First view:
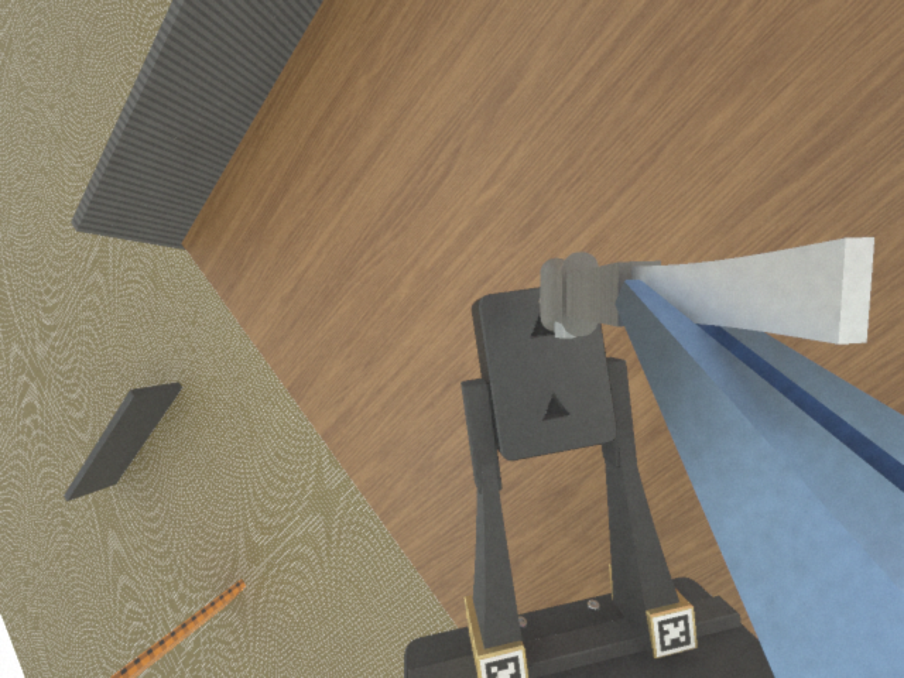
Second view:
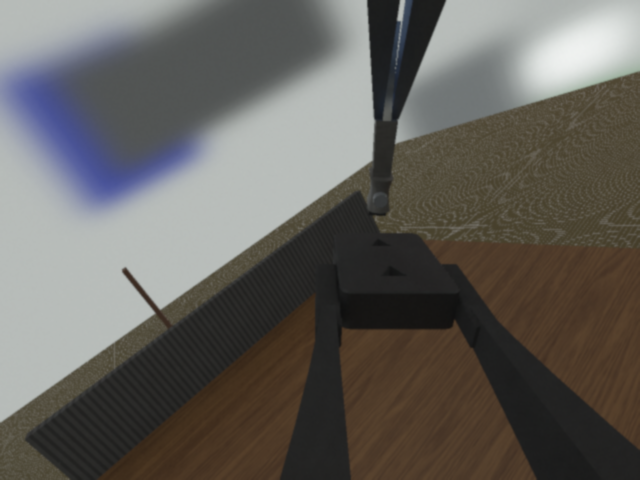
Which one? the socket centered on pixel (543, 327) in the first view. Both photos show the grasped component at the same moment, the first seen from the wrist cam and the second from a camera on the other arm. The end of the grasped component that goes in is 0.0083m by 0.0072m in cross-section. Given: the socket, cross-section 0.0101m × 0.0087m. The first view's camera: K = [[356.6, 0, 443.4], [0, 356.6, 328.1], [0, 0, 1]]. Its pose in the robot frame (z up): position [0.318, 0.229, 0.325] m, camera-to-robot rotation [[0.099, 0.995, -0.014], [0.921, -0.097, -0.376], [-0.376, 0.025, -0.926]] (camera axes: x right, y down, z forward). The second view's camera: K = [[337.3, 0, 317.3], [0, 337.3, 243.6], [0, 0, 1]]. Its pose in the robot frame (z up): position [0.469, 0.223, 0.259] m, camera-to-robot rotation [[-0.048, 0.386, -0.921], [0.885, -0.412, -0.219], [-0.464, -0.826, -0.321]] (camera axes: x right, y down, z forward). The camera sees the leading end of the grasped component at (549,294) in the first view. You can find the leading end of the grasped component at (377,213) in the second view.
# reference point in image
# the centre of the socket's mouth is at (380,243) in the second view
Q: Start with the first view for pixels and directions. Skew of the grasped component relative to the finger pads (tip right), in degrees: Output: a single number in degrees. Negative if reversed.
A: -1
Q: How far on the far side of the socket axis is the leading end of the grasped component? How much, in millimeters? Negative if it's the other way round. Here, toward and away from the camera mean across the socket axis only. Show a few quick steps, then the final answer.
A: The first view: tip at (549,294), socket at (543,327)
The second view: tip at (377,213), socket at (380,243)
Let g be the gap along the axis, d the offset away from the first view's camera, and s the offset downward in the first view
s ≈ -10.4 mm
In the first view it looks 2.7 mm out along the axis: 0.36 g + 0.93 d + 0.1 s = 2.7
In the second view it looks 14.3 mm out along the axis: 0.93 g + 0.09 d - 0.37 s = 14.3
Solving: g = 11.3 mm, d = -0.3 mm
Final answer: -0.3
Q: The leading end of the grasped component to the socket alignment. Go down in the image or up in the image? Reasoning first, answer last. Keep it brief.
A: Tip at (549,294), socket at (543,327)
Gap along the axis ≈ 11.3 mm
Pushed straight in, it lands at (537,298)
Its miss has a component of 29.3 px up in the image
Scale that way ≈ 2.82 px/mm
Offset = 29.3 / 2.82 = 10.4 mm
Final answer: down
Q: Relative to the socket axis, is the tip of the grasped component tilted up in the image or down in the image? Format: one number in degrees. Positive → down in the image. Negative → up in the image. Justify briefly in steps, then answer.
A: Tip at (549,294)
50 mm back along its center line: (659,293)
If it were straight, that would be at (656,262)
The difference has a component of 30.8 px down in the image
At about 5.45 px/mm, that's 30.8 / 5.45 = 5.7 mm
Its tail end leans asin(5.7 / 50) = 7° that way, so its tip points up in the image
Final answer: -7
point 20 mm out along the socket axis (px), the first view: (568,325)
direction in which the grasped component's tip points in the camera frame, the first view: [-0.11, -0.09, 0.99]
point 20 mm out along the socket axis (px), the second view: (383,202)
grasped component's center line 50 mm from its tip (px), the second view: (387,104)
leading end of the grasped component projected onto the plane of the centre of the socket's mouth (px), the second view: (375,235)
